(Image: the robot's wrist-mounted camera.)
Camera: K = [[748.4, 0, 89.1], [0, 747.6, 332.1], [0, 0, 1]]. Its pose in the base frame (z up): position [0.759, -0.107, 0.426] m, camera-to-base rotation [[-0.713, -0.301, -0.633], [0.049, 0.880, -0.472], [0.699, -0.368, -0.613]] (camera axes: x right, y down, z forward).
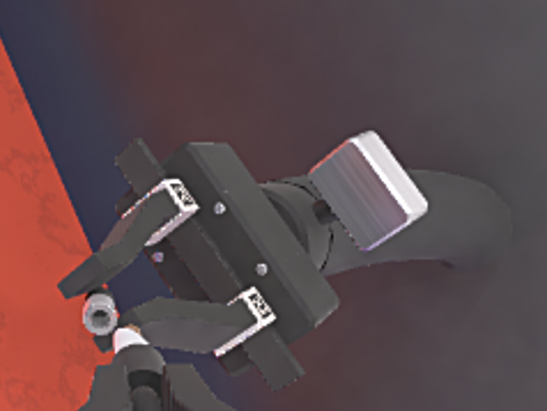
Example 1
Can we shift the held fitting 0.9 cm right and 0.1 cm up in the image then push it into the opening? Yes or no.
No. That move goes the wrong way. Move the held fitting 0.9 cm left and 0.1 cm up in the image. Then guide it straight in.

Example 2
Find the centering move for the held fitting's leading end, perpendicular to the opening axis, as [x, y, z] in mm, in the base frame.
[7.3, -1.5, -5.8]

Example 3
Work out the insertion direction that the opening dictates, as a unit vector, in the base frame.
[-0.55, -0.66, -0.51]

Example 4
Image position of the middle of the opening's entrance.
(100, 319)

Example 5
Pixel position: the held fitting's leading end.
(130, 334)

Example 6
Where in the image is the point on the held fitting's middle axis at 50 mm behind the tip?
(140, 384)

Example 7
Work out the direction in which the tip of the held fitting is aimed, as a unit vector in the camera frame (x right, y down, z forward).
[0.01, -0.25, 0.97]

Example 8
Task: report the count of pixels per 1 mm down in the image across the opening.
2.9

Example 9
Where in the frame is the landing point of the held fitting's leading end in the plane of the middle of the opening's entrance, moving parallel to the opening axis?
(128, 323)

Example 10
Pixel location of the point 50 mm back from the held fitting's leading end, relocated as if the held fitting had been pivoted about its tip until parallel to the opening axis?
(141, 379)

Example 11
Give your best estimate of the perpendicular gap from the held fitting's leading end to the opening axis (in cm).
0.9 cm
